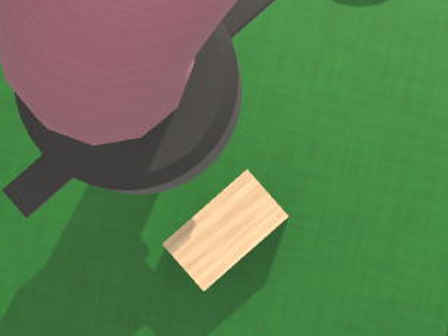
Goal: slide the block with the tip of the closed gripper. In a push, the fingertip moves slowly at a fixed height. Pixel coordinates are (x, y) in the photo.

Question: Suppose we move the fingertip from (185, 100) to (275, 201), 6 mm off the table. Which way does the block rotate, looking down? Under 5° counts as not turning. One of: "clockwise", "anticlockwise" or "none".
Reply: clockwise
